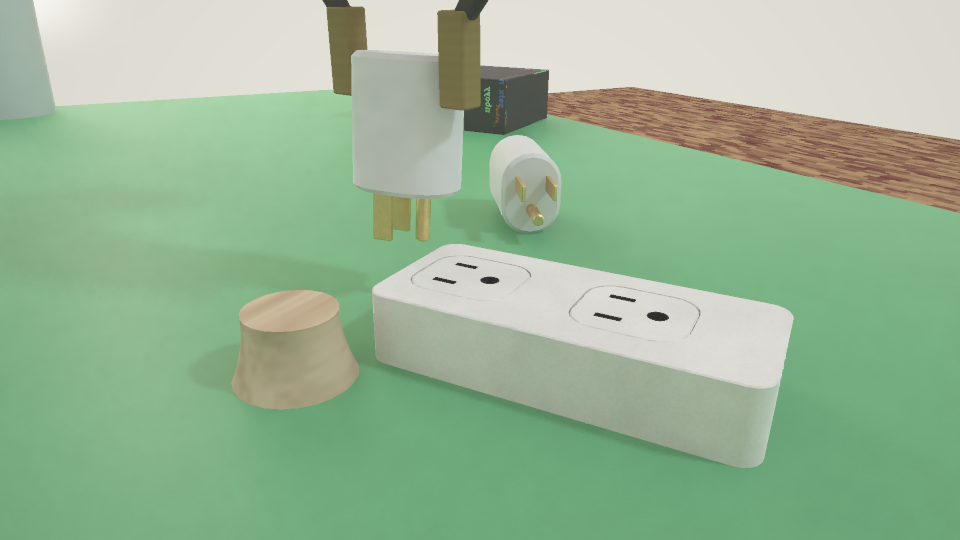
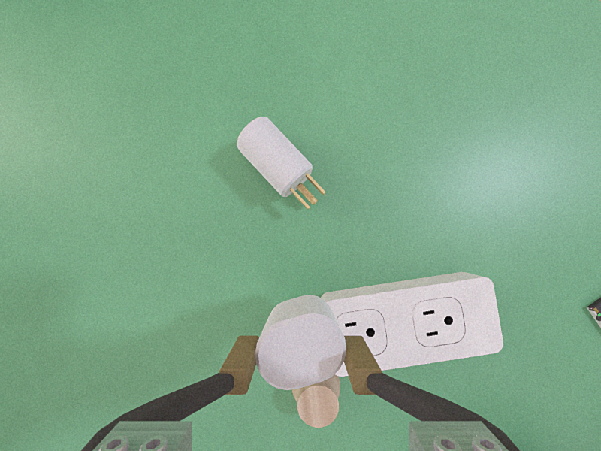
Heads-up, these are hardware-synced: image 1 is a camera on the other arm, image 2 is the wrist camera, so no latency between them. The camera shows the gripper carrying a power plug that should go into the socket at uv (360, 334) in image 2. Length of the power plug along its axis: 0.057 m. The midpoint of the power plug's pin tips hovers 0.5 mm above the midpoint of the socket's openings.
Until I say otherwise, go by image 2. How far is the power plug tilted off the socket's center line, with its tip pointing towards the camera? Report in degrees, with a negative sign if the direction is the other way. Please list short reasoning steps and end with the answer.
If it were straight, the power plug would be seen about 18° from end-on
It's seen about 14° from end-on
Its rear end leans 18 - 14 = 4° closer to the camera, so its tip points farther from the camera
=> -4
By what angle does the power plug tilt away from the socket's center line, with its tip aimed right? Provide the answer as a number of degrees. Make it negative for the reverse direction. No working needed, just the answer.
-1
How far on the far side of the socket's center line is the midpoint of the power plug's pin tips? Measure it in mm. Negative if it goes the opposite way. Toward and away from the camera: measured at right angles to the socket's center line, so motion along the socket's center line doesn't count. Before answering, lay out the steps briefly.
Image 2: tip at [300, 313], socket at [360, 334]
Image 1: tip at [406, 237], socket at [471, 276]
Let g be the gap along the axis, d the offset away from image 2's camera, and s the offset to the right in image 2
s ≈ -30.4 mm
In image 2 it looks -26.1 mm out along the axis: 0.42 g + 0.89 d + 0.19 s = -26.1
In image 1 it looks 12.7 mm out along the axis: 0.92 g - 0.37 d - 0.12 s = 12.7
Solving: g = 0.6 mm, d = -23.1 mm
=> -23.1
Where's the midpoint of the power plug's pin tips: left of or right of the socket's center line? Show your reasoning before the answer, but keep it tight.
Tip at [300, 313], socket at [360, 334]
Gap along the axis ≈ 0.5 mm
Pushed straight in, it lands at [300, 313]
Its miss has a component of 50.7 px left
Scale that way ≈ 1.67 px/mm
Offset = 50.7 / 1.67 = 30.4 mm
=> left
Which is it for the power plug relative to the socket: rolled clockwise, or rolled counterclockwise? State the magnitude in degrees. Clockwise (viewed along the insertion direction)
counterclockwise, 7°
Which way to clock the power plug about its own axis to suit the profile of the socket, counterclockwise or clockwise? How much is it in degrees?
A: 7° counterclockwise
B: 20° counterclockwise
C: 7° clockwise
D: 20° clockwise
C
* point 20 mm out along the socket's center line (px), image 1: [471, 208]
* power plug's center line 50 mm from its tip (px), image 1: [408, 78]
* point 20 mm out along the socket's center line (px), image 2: [369, 349]
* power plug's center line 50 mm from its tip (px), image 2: [300, 345]
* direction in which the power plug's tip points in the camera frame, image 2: [0.00, 0.08, 1.00]
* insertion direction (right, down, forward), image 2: [0.00, 0.02, 1.00]
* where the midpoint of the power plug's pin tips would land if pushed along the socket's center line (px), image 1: [406, 238]
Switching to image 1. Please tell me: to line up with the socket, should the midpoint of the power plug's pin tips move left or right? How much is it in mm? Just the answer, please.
right, 19.5 mm
